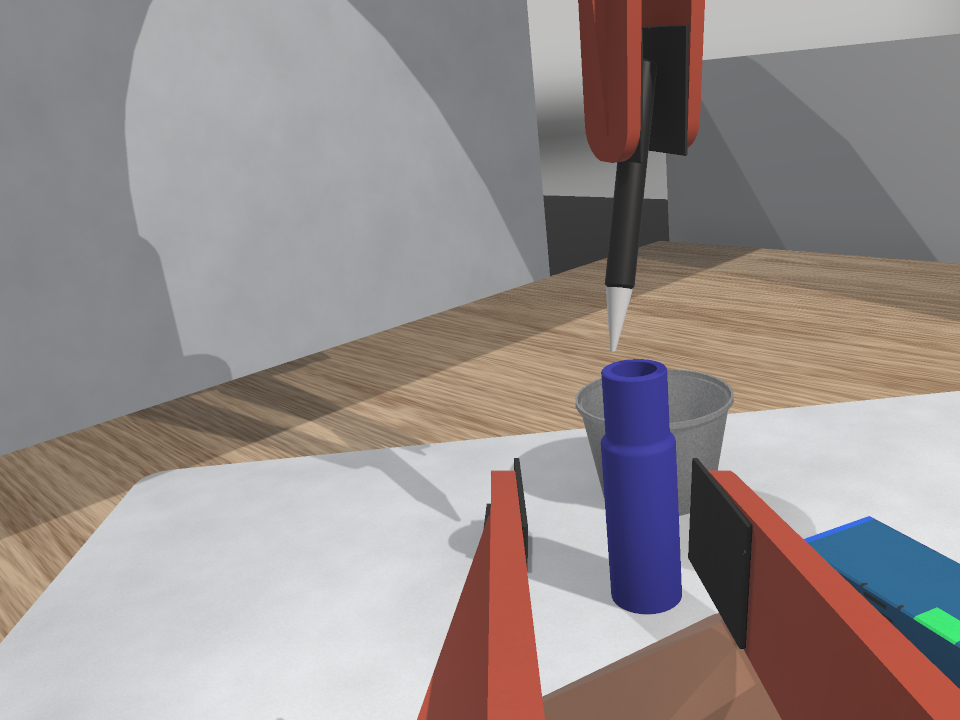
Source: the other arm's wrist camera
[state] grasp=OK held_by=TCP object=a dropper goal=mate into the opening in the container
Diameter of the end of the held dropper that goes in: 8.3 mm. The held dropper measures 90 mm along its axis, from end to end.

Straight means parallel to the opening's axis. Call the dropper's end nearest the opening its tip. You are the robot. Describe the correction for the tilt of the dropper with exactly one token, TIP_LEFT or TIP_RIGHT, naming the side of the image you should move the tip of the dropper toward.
TIP_RIGHT
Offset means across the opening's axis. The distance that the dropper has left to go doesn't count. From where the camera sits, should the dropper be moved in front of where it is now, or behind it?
in front
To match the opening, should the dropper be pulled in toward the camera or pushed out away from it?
Pulled in
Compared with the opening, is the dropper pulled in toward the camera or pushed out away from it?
Pushed out
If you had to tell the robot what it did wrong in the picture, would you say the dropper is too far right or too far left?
I'd say it's too far left.
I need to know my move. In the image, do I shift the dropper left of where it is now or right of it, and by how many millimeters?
Right of it, 6.0 mm
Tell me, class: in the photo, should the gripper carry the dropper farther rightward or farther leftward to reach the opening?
It should carry it farther rightward.
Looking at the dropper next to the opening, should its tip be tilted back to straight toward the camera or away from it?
Its tip should be tilted back away from the camera.
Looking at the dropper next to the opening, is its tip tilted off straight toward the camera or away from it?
Its tip is tilted off toward the camera.
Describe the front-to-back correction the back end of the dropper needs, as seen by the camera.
Leaning toward the camera
